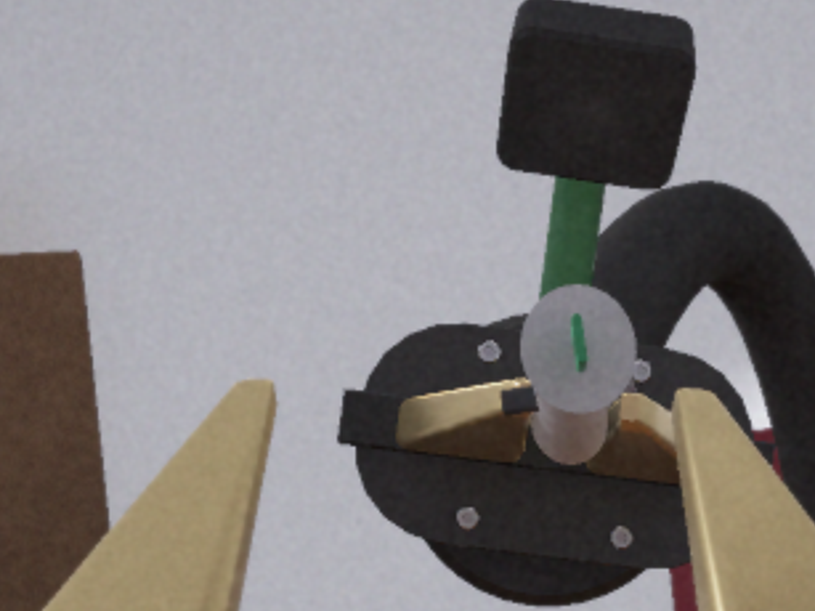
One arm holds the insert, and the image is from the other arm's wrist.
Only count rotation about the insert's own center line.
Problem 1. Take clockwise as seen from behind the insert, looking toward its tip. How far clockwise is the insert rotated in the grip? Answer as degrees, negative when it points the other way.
15

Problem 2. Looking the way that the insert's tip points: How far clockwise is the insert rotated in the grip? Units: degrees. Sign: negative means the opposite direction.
15
